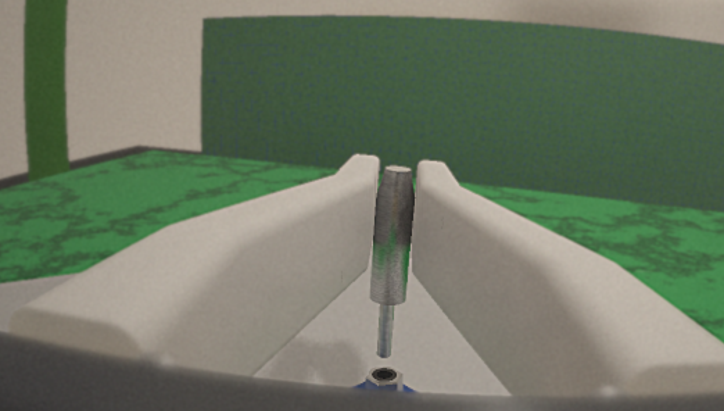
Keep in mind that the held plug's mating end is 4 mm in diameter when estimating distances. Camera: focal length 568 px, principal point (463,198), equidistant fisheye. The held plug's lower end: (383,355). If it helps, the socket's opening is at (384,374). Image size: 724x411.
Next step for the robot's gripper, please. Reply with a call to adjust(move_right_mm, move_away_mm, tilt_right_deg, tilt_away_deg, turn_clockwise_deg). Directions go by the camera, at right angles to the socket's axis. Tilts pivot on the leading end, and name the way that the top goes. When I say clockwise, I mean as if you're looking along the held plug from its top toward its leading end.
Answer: adjust(0.2, -3.3, -3, 0, 0)
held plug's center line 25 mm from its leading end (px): (389,273)
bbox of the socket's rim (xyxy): [376, 370, 392, 378]
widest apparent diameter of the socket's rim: 16 px
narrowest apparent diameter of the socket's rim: 8 px
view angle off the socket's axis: 58°
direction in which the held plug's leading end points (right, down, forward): [-0.11, 0.97, 0.24]
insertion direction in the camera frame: [-0.07, 0.97, 0.24]
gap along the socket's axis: 0.0042 m
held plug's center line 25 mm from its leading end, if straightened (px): (385,273)
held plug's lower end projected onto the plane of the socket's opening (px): (383,368)
